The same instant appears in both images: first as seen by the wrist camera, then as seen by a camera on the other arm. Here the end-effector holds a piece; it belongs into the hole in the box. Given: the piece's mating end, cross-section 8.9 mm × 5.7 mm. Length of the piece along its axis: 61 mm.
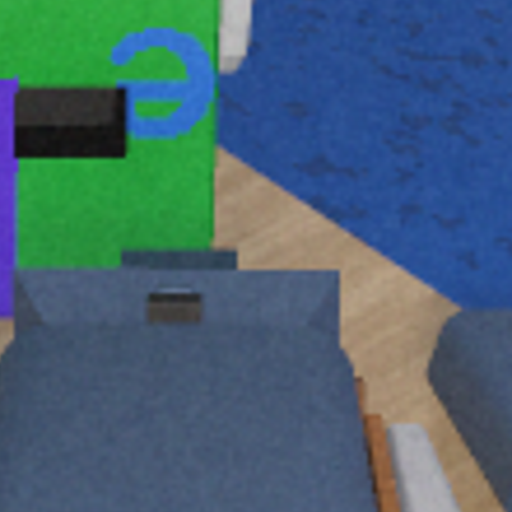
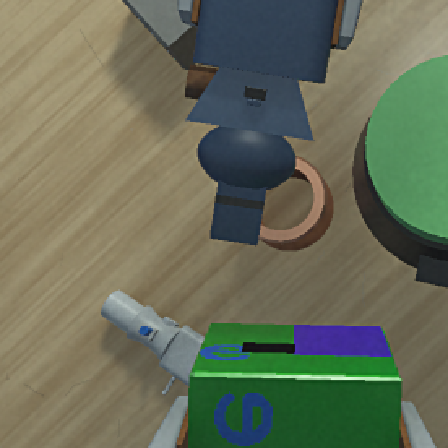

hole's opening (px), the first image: (71, 122)
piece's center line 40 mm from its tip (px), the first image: (172, 494)
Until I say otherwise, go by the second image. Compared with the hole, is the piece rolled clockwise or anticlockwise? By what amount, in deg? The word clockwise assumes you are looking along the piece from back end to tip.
anticlockwise, 1°
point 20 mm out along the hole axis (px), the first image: (93, 195)
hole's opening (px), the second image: (268, 348)
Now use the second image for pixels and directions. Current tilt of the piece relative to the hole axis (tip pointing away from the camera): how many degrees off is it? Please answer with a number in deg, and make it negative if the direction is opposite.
1
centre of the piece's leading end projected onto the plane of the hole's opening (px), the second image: (233, 335)
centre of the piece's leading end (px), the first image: (178, 282)
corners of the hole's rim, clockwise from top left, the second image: (243, 342), (295, 343), (294, 353), (241, 352)
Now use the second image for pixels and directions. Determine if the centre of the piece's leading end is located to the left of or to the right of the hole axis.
left
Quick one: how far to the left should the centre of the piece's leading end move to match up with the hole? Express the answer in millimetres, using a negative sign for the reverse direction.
-6.6
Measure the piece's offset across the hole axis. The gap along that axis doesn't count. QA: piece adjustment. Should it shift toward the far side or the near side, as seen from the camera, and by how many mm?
Near side, 8.1 mm
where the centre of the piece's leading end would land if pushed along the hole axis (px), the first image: (151, 209)
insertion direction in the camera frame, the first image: [-0.13, -0.19, 0.97]
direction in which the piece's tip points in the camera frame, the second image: [-0.16, 0.98, 0.14]
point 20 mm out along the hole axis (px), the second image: (270, 238)
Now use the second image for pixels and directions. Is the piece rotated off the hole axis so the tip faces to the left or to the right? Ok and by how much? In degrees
left, 8°
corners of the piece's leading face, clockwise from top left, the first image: (124, 249), (233, 249), (233, 316), (124, 315)
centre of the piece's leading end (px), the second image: (234, 239)
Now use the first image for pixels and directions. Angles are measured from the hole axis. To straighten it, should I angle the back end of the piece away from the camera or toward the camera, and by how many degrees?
Away from the camera, 3 degrees
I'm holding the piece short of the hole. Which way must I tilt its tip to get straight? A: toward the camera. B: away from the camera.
A
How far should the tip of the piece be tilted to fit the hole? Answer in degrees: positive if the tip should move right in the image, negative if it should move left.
-7°
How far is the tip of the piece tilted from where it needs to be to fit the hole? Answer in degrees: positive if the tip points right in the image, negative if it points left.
+7°
